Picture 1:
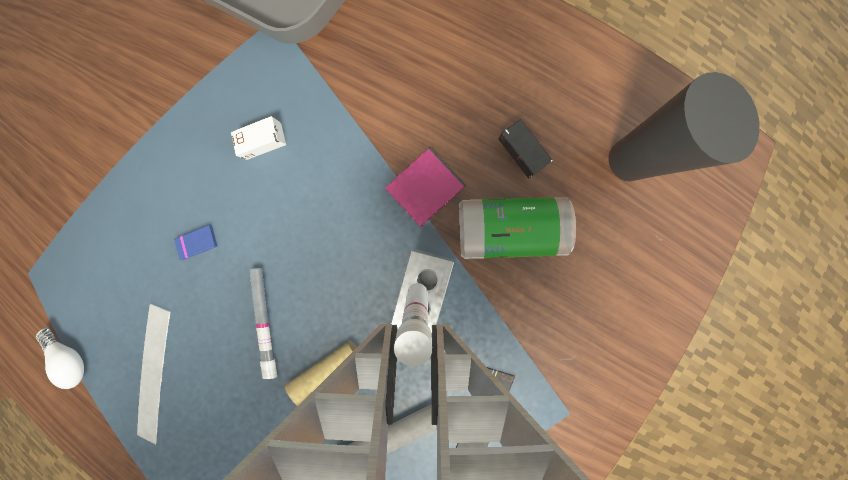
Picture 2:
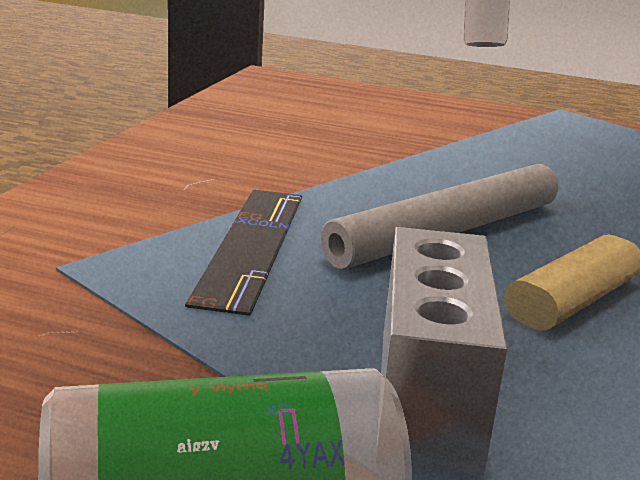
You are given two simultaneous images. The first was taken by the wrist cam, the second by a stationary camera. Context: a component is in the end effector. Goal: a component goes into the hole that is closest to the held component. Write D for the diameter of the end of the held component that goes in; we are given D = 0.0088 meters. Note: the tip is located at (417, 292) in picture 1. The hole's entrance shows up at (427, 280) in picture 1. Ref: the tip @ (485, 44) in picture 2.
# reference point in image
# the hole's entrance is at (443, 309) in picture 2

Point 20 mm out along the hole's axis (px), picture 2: (454, 230)
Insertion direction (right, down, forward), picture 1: [0.06, -0.02, 1.00]
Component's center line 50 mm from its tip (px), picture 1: (415, 323)
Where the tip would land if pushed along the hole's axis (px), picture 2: (446, 310)
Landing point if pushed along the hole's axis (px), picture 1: (425, 280)

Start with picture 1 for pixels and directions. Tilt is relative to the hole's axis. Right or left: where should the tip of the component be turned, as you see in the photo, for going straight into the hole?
right

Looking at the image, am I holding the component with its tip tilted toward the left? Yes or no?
Yes
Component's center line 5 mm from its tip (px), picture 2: (486, 19)

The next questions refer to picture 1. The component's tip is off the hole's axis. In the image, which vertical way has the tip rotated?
Up
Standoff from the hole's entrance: 61.3 mm
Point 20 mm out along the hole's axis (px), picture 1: (424, 283)
